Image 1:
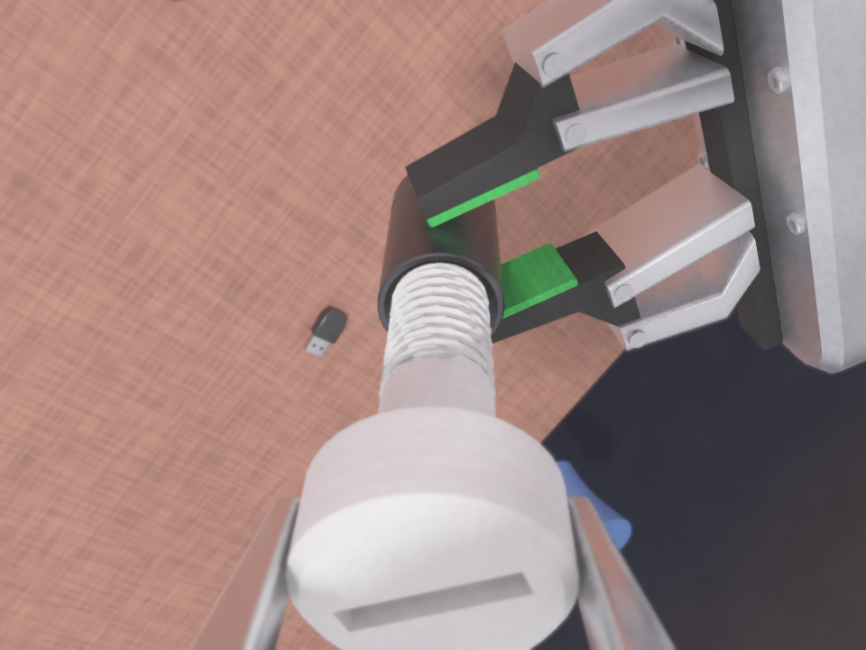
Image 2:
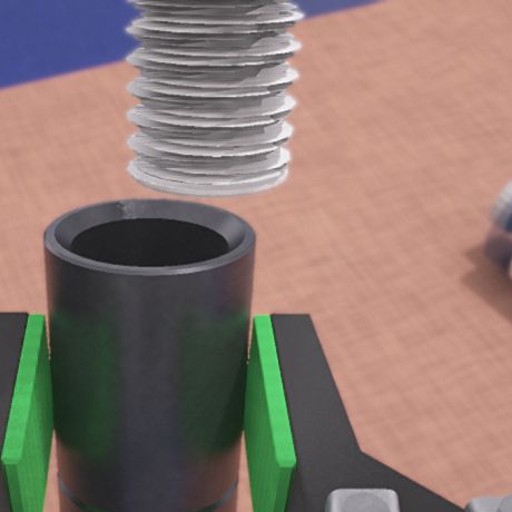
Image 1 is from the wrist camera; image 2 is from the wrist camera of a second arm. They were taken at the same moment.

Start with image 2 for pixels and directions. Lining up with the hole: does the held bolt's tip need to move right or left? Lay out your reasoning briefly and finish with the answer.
Tip at (207, 175), hole at (149, 230)
Gap along the axis ≈ 8.2 mm
Pushed straight in, it lands at (204, 238)
Its miss has a component of 55.4 px right
Scale that way ≈ 7.77 px/mm
Offset = 55.4 / 7.77 = 7.1 mm
Answer: left
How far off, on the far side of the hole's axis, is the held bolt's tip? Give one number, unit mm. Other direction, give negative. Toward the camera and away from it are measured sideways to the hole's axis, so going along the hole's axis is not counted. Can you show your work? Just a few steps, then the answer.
Image 2: tip at (207, 175), hole at (149, 230)
Image 1: tip at (440, 302), hole at (440, 308)
Let g be the gap along the axis, d the offset away from image 2's camera, and s the offset to the right in image 2
s ≈ 7.1 mm
In image 2 it looks 6.7 mm out along the axis: 0.94 g + 0.35 d - 0.01 s = 6.7
In image 1 it looks -0.2 mm across the axis (right is positive): -0.93 d - 0.36 s = -0.2
Solving: g = 8.1 mm, d = -2.5 mm
Answer: -2.5
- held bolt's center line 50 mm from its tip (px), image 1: (434, 498)
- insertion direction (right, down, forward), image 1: [0.03, -0.60, 0.80]
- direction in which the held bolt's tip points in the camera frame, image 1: [0.03, -0.60, 0.80]
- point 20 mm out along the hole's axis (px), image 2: (150, 70)
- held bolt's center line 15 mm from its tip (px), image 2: (212, 45)
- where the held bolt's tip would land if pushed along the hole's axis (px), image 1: (440, 279)
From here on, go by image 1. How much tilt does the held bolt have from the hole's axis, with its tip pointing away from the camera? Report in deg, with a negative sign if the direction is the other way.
0
